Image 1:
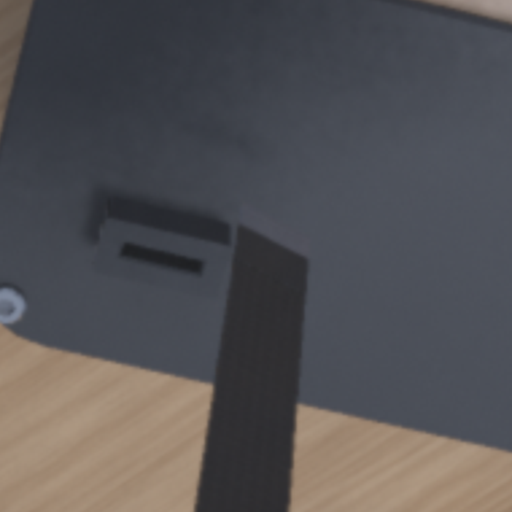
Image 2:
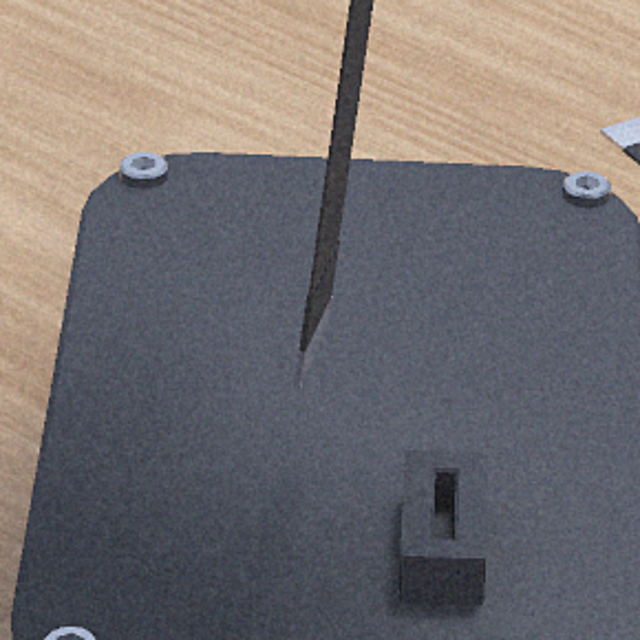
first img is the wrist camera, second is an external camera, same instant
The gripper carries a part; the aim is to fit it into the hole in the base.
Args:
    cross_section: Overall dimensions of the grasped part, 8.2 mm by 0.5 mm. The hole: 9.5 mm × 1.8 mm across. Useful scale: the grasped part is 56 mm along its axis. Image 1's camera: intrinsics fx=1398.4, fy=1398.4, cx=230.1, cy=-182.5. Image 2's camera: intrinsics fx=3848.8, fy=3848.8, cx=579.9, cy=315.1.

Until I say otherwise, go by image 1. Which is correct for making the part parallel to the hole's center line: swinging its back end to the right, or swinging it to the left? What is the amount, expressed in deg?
right, 6°

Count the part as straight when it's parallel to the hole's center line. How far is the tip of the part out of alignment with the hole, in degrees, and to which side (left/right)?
6 degrees, right

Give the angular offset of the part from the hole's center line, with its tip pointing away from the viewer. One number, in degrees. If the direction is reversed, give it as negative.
-4

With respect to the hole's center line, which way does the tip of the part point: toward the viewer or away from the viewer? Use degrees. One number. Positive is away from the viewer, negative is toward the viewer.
-4

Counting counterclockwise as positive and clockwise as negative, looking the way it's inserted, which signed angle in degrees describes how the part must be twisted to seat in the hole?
13°

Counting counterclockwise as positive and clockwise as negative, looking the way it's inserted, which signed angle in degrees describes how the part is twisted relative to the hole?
-13°

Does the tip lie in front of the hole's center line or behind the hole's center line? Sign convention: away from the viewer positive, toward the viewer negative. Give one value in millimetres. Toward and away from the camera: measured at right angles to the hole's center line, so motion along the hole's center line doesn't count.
-9

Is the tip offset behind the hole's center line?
no
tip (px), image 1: (275, 221)
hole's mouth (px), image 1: (161, 259)
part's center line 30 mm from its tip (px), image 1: (253, 420)
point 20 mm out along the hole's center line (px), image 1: (153, 368)
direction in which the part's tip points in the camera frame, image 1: [0.10, -0.31, 0.95]
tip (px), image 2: (310, 358)
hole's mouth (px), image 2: (444, 503)
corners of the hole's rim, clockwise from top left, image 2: (435, 469), (456, 470), (454, 537), (433, 537)
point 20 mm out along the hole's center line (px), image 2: (454, 308)
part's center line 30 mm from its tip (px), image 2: (351, 76)
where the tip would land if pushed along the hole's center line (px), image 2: (308, 427)
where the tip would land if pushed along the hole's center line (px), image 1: (273, 187)

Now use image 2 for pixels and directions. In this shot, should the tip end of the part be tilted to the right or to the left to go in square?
It should be tilted to the right.
